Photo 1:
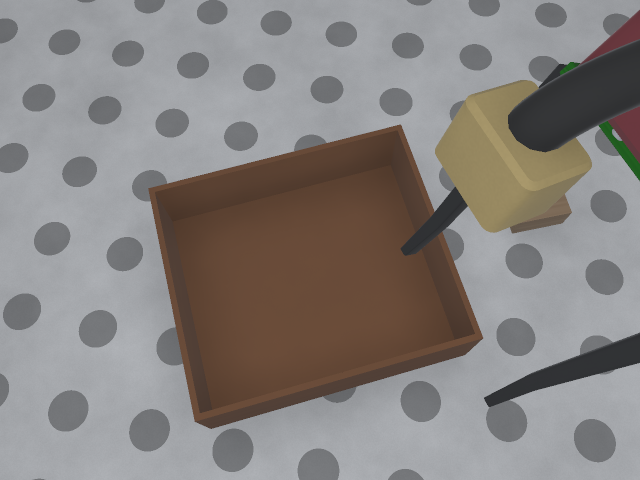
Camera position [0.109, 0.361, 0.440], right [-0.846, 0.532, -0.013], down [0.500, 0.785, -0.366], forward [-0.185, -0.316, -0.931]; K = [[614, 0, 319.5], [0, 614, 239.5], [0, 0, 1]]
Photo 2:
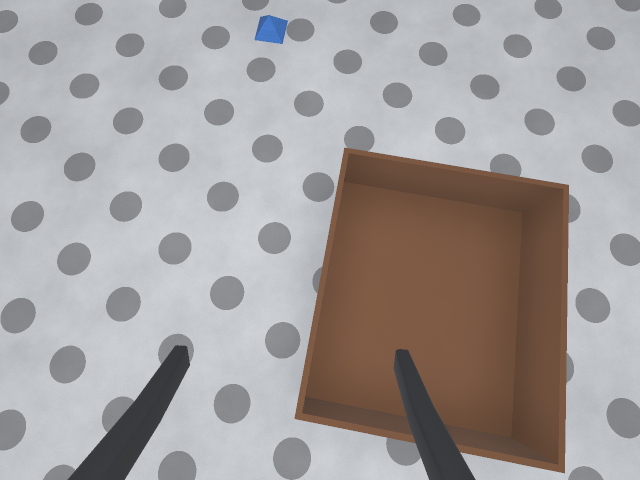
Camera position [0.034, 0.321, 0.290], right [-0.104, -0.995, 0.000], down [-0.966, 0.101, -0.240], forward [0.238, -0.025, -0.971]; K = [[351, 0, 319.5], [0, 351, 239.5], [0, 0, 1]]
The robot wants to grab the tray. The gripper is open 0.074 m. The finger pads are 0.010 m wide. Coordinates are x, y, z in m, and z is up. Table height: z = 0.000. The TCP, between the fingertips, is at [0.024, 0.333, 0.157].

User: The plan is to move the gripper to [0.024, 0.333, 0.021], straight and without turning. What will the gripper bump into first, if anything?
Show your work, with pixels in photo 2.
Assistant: Path of the gripper's tip: [291, 358] to [306, 342]
Height above the table: 0.157 m to 0.021 m
Nothing is in the way.
Answer: Nothing

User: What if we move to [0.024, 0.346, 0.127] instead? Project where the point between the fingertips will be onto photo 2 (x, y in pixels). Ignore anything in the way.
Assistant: [266, 355]

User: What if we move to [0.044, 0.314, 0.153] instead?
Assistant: [336, 299]

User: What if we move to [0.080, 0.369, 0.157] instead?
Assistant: [187, 220]

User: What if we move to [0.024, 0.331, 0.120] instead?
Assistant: [301, 350]
